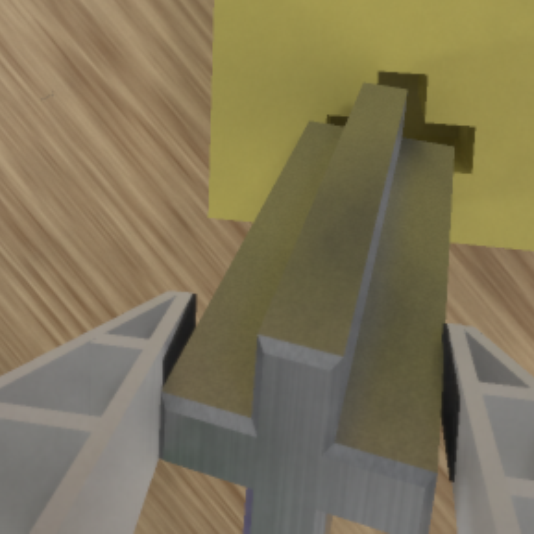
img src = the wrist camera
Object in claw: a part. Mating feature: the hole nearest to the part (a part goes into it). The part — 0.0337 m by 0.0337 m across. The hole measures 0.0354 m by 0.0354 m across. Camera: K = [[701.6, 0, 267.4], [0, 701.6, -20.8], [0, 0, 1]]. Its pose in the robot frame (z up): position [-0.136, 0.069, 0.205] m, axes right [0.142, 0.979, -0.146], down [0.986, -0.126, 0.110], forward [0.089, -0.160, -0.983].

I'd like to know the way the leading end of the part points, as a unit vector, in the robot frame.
[-0.08, 0.14, -0.99]
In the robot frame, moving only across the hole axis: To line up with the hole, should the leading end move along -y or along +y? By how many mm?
4.8 mm +y
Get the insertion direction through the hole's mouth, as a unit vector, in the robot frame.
[0.00, 0.00, -1.00]
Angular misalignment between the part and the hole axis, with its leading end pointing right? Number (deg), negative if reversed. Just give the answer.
8
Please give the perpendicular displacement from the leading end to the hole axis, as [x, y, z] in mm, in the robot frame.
[0.8, 4.8, 0.0]
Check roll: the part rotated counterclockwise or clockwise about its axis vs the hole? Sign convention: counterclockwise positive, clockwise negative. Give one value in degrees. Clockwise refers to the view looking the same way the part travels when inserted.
-3
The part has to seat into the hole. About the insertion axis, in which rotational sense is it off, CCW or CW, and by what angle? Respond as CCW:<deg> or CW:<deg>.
CW:3
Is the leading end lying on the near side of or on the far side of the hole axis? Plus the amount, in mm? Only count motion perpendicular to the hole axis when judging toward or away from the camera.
0.5 mm to the near side
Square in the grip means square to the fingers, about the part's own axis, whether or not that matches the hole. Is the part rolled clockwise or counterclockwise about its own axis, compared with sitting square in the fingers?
Clockwise
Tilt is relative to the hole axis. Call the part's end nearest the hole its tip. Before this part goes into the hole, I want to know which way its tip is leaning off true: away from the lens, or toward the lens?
Toward the lens
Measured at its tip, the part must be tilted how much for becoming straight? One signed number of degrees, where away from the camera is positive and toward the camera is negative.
+5°
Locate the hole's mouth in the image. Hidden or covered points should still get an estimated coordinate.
[398, 144]
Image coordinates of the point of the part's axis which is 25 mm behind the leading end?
[363, 205]
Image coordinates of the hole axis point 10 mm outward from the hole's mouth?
[400, 159]
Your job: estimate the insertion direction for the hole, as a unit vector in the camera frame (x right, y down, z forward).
[0.15, -0.11, 0.98]
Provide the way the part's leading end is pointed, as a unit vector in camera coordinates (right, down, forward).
[0.27, -0.21, 0.94]
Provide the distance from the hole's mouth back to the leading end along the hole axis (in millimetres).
5.7
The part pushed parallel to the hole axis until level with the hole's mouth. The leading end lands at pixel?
[378, 142]
